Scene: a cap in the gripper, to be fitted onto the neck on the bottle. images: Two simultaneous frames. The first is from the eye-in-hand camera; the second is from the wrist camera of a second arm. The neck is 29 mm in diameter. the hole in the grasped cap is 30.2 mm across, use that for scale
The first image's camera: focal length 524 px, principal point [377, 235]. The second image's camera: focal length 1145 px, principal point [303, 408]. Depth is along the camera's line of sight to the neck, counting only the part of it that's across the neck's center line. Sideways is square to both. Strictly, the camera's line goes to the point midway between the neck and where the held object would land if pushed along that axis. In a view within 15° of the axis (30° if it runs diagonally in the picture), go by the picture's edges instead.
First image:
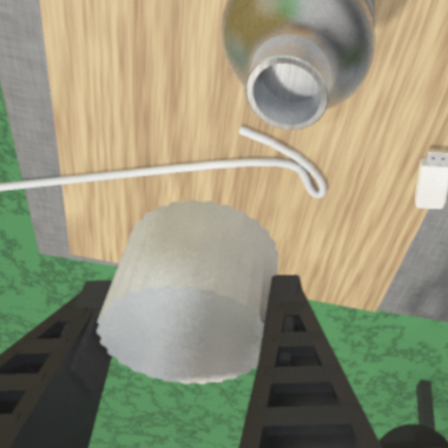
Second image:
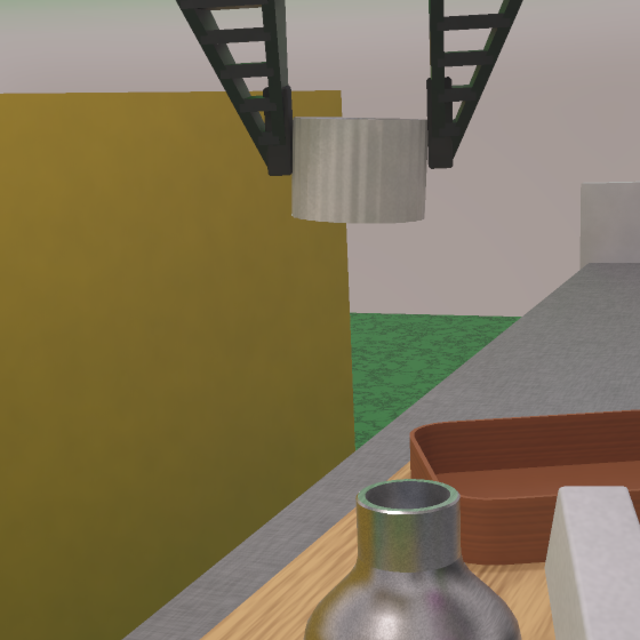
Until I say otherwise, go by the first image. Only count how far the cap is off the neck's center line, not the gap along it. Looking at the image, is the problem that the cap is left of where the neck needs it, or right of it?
It's left of it.
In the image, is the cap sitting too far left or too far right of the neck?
Left
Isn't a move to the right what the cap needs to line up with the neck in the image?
Yes
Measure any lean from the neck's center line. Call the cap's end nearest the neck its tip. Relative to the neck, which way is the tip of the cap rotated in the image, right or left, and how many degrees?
Left, 4 degrees
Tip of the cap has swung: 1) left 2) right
1
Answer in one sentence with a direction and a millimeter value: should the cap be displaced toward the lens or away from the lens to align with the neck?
It should be displaced 4.2 mm toward the lens.
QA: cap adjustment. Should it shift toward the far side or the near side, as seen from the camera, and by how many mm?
Near side, 4.2 mm
